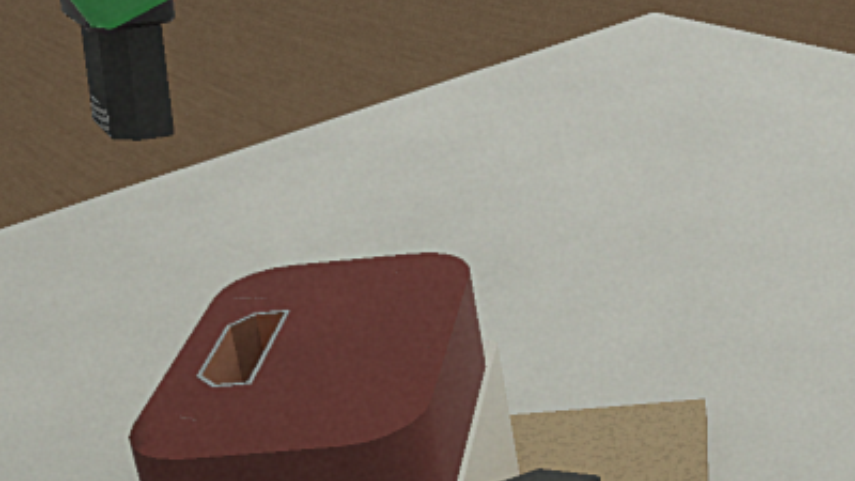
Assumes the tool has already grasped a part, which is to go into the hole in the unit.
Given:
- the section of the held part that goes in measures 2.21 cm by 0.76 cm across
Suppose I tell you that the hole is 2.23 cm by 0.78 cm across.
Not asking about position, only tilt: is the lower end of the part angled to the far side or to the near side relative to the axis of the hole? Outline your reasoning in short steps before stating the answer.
If it were straight, the part would be seen about 74° from end-on
It's seen about 80° from end-on
Its upper end leans 80 - 74 = 6° to the far side, so its lower end points to the near side
=> Near side

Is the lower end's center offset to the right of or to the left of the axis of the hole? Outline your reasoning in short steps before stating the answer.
Lower end at (130, 126), hole at (241, 347)
Gap along the axis ≈ 37.6 mm
Pushed straight in, it lands at (188, 374)
Its miss has a component of 57.6 px left
Scale that way ≈ 7.1 px/mm
Offset = 57.6 / 7.1 = 8.1 mm
=> Left

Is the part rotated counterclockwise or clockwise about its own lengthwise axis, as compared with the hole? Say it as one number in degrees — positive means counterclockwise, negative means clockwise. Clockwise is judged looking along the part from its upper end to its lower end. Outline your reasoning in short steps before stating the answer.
Across its lower end, its midline runs from (102, 130) to (158, 122)
Matched to the hole, that would run from (103, 128) to (157, 125)
So it's rolled about 30° counterclockwise
=> 30

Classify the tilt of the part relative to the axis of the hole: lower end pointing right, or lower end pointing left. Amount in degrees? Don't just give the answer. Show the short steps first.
Lower end at (130, 126)
10 mm back along its center line: (121, 53)
If it were straight, that would be at (113, 56)
The difference has a component of 7.7 px right
At about 7.7 px/mm, that's 7.7 / 7.7 = 1.0 mm
Its upper end leans asin(1.0 / 10) = 6° that way, so its lower end points left
=> 6° left

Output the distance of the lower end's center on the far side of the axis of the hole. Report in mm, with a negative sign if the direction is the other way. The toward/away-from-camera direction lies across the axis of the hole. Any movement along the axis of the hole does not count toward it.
-4.4

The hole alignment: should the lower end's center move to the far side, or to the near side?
Far side
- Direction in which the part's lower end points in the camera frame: [0.07, 0.98, 0.21]
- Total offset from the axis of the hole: 9.2 mm
